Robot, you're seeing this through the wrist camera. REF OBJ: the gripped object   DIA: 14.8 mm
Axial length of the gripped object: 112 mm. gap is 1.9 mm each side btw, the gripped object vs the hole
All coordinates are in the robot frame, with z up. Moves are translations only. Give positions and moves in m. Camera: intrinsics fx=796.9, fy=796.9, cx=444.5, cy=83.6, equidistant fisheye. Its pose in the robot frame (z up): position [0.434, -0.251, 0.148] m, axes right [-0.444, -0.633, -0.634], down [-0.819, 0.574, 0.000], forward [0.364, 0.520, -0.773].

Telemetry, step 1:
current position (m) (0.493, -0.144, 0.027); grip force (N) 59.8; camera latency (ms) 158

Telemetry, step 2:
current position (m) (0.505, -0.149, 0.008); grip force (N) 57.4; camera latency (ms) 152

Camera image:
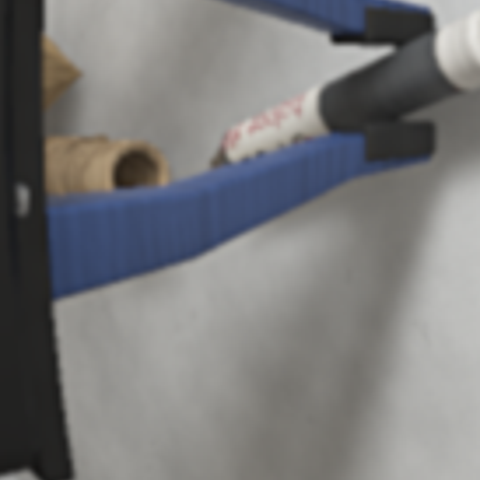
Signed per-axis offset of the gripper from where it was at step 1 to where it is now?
(0.012, -0.005, -0.019)

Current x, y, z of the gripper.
(0.505, -0.149, 0.008)
